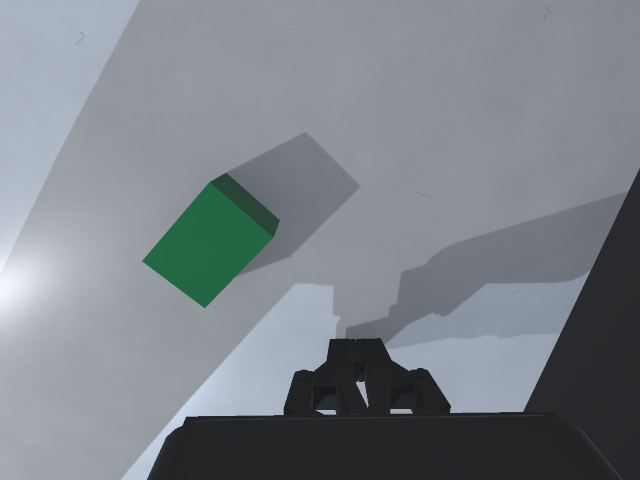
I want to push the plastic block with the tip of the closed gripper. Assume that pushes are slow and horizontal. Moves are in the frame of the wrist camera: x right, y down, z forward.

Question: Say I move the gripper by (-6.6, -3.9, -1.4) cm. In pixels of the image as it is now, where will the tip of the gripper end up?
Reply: (200, 268)

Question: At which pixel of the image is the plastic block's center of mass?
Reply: (215, 239)

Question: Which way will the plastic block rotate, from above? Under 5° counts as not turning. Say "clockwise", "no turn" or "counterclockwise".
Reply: clockwise

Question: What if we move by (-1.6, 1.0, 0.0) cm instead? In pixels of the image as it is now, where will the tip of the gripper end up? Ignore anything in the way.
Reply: (320, 371)
